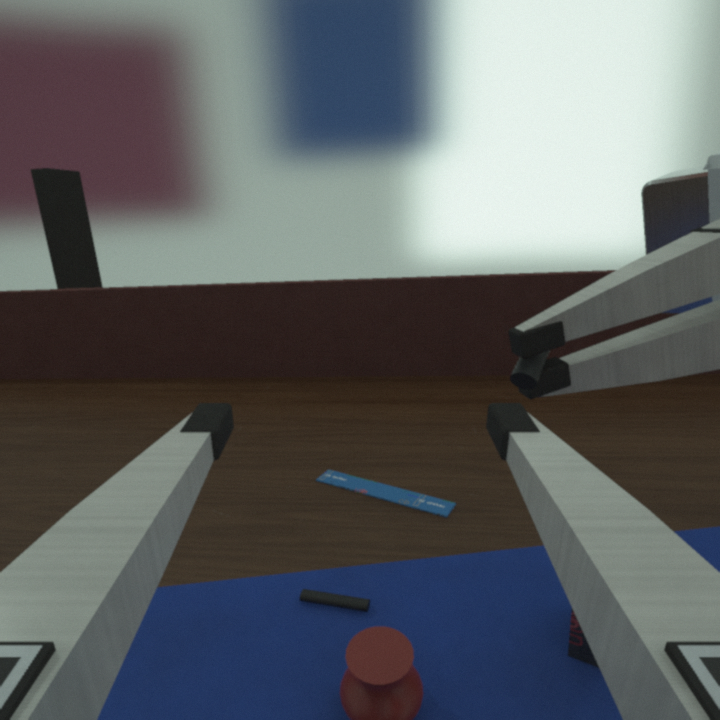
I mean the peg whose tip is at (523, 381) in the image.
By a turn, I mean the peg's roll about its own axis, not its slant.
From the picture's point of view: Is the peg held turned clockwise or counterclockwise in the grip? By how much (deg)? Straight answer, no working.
clockwise, 22 degrees

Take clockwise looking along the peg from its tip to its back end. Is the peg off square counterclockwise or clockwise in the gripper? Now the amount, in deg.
clockwise, 22 degrees
